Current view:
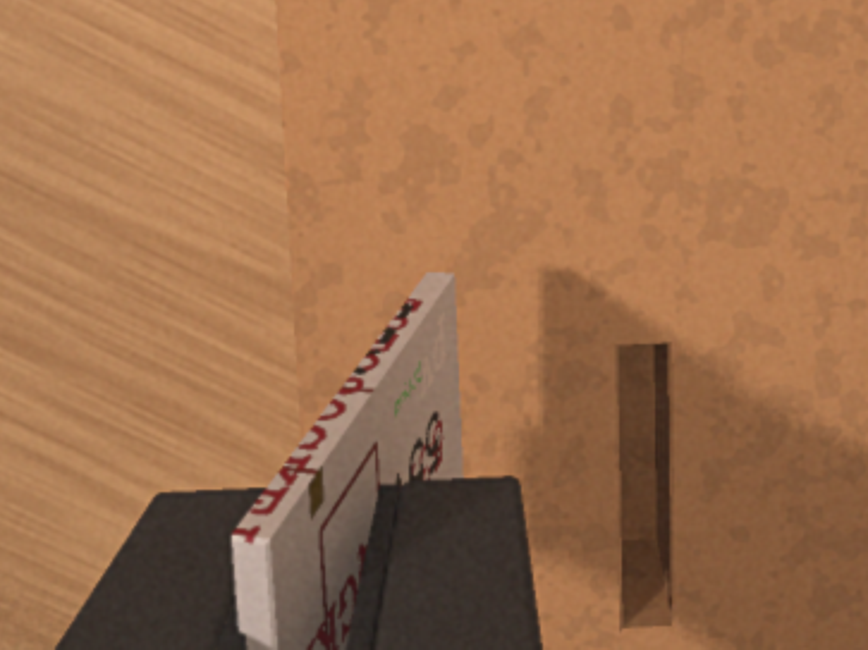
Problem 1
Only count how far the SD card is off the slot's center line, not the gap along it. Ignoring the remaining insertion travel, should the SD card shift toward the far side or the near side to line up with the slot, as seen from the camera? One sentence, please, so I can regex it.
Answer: It should shift toward the far side.

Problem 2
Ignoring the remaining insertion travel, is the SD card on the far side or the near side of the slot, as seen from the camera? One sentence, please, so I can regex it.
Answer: It is on the near side.

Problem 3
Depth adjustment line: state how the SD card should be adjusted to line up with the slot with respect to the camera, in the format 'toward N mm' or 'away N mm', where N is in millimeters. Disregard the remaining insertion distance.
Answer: away 13.0 mm

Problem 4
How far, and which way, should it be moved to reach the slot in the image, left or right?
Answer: 15.5 mm right

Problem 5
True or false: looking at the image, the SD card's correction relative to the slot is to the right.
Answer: True

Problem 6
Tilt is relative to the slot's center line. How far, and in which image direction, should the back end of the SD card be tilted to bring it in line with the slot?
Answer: 14° to the right

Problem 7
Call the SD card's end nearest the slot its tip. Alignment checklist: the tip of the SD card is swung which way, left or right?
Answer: right

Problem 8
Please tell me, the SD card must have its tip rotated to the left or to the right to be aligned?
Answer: To the left.
